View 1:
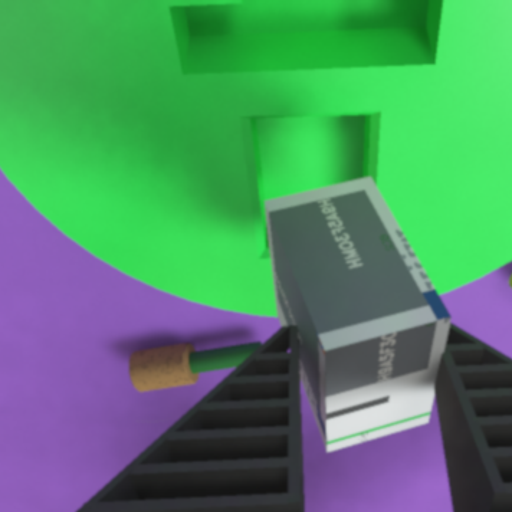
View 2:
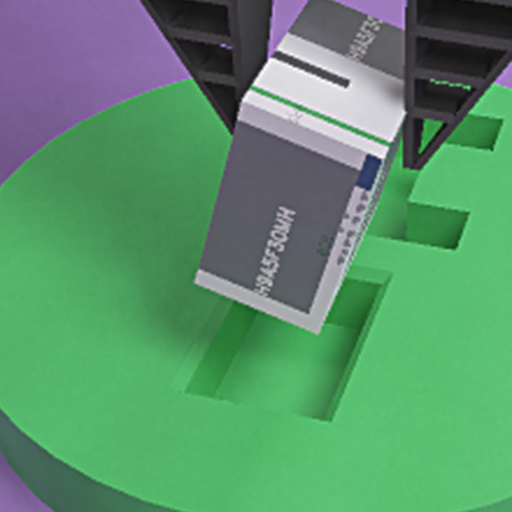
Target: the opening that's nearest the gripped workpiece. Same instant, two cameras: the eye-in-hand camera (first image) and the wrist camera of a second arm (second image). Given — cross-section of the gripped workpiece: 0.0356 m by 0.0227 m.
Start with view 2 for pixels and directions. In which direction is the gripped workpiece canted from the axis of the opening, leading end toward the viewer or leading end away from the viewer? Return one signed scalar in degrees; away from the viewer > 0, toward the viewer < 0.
+6
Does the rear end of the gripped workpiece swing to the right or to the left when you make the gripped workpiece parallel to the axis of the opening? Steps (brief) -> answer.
Leading end at [289, 246]
30 mm back along its center line: [331, 116]
If it were straight, that would be at [282, 102]
The difference has a component of 47.7 px to the right
At about 6.09 px/mm, that's 47.7 / 6.09 = 7.8 mm
Its rear end leans asin(7.8 / 30) = 15° that way, so its leading end points to the left
=> Left
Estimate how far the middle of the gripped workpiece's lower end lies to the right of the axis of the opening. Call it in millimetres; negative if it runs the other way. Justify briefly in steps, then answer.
Leading end at [289, 246], opening at [287, 327]
Gap along the axis ≈ 19.9 mm
Pushed straight in, it lands at [292, 328]
Its miss has a component of 5.4 px to the right
Scale that way ≈ 5.26 px/mm
Offset = 5.4 / 5.26 = 1.0 mm
=> +1.0
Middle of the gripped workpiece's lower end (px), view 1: [319, 251]
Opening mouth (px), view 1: [313, 193]
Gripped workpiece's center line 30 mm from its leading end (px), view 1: [365, 353]
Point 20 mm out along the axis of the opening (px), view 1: [314, 251]
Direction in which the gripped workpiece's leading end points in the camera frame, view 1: [-0.30, -0.76, 0.58]
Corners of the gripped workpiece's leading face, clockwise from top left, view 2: [263, 167], [373, 213], [318, 334], [194, 283]
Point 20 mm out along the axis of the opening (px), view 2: [283, 244]
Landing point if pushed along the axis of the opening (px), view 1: [317, 193]
